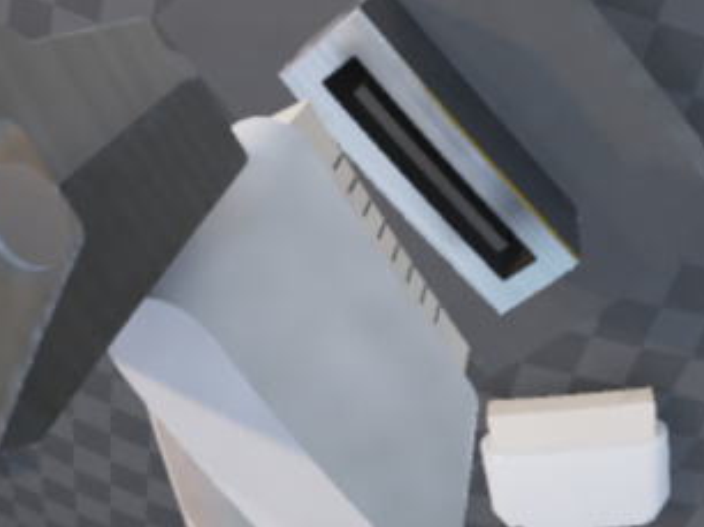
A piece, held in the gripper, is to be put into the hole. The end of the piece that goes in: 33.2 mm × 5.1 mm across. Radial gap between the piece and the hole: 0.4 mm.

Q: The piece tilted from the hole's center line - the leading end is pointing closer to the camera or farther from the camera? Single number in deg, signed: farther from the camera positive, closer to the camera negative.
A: 1
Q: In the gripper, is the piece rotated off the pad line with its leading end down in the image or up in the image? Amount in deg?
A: 1 degree down
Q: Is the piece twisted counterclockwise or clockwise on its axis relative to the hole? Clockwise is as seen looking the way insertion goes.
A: Clockwise
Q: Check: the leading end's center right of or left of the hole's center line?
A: Left
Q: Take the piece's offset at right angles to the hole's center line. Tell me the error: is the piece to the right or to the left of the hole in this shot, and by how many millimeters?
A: To the left, 4 millimeters
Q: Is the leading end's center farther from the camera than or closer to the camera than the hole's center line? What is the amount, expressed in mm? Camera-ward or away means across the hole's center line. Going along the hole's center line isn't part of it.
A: 3 mm farther
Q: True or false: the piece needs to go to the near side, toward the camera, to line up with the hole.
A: True
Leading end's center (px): [372, 239]
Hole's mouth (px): [431, 175]
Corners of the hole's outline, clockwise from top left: [318, 82], [354, 53], [539, 259], [503, 283]
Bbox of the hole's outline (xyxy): [318, 53, 539, 283]
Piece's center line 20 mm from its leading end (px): [327, 351]
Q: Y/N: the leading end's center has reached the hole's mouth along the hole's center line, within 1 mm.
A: No
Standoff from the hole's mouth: 13 mm
